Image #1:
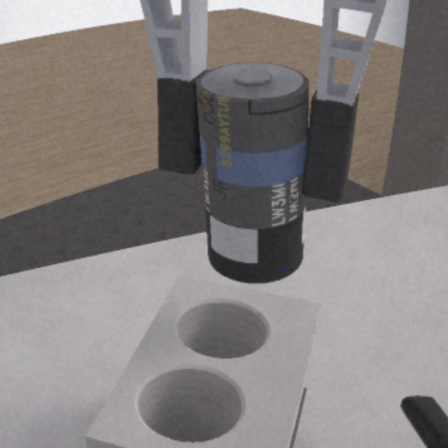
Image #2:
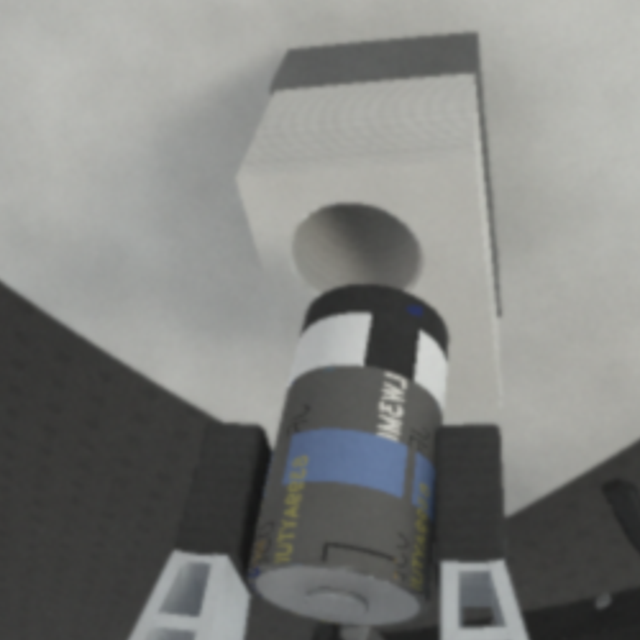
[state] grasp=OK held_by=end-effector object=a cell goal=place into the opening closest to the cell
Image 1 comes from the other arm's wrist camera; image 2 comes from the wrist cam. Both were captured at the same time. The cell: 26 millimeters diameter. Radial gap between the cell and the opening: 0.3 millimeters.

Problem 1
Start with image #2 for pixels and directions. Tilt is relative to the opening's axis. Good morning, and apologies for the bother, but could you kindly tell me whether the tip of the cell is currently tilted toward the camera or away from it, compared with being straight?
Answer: Toward

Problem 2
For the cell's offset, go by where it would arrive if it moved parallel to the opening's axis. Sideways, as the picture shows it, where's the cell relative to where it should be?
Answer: Too far right

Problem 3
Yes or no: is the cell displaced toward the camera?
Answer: Yes

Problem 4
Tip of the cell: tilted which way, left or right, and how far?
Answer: 2° to the right

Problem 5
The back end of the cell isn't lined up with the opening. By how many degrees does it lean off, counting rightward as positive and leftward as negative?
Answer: -2°
